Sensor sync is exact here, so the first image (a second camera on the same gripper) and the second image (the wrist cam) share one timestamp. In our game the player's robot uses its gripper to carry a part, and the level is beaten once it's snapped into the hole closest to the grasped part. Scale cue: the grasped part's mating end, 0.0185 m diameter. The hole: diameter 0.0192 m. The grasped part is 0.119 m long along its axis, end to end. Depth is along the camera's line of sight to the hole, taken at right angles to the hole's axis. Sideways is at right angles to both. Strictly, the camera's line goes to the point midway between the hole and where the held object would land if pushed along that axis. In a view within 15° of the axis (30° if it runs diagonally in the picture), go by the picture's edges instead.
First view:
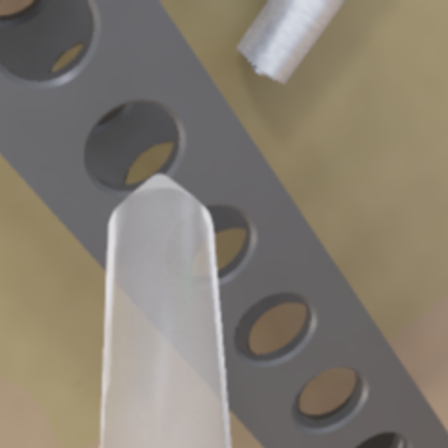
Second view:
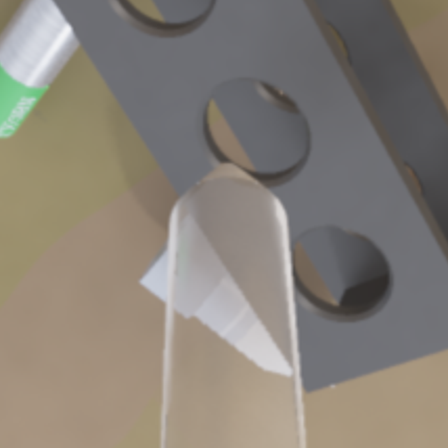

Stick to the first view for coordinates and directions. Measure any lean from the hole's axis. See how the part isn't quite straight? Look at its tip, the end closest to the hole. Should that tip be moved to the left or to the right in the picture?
Left
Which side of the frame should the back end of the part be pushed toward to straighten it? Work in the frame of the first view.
Right
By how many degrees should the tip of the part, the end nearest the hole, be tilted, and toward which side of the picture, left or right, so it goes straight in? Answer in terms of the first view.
16° to the left
